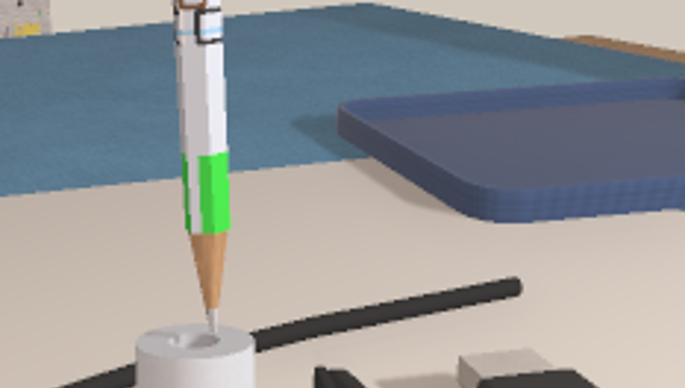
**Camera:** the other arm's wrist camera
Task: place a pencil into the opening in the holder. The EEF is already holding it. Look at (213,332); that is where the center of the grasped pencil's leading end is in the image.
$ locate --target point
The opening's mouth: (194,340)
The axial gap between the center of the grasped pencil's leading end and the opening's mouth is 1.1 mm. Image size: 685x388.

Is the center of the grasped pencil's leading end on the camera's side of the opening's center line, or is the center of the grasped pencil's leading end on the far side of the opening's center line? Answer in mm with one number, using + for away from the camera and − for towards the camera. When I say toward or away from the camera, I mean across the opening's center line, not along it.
0.5
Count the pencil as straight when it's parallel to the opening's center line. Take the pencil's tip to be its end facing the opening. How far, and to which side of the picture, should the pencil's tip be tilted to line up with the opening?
2° to the left
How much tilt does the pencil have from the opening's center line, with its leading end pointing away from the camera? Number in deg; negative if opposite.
2
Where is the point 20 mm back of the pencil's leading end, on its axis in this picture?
(206,208)
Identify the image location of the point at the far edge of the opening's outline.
(194,333)
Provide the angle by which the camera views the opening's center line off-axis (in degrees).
73
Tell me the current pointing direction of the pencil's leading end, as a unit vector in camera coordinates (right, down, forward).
[0.08, 0.94, 0.34]
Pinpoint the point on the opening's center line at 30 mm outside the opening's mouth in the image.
(189,150)
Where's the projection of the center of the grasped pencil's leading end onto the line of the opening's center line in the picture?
(194,333)
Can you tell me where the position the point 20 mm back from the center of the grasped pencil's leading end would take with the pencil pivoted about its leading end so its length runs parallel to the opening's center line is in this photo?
(210,207)
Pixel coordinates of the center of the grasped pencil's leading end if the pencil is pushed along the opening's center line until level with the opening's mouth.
(213,339)
